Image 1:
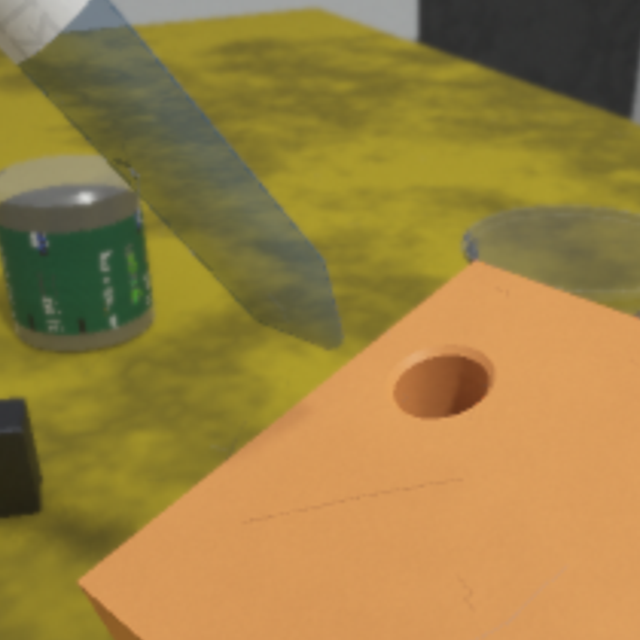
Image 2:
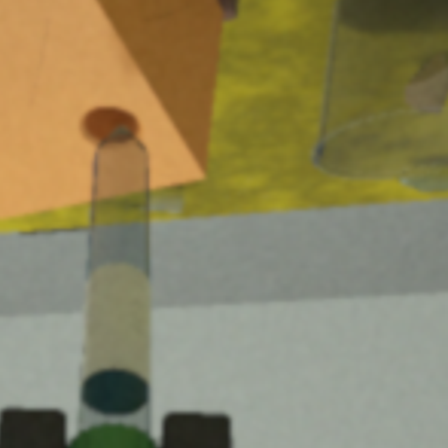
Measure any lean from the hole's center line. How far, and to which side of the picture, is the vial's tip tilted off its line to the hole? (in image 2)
3.5° to the left
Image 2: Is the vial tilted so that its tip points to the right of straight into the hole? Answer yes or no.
no
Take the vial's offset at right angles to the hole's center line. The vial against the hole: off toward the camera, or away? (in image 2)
toward the camera
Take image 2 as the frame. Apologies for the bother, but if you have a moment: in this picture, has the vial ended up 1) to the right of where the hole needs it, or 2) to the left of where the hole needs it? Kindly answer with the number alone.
1
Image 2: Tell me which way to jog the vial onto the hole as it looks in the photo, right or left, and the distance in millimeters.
Left, 3 millimeters
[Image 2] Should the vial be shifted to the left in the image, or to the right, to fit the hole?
It should be shifted to the left.
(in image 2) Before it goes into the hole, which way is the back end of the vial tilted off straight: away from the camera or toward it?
The back end is tilted 21.7° toward the camera.
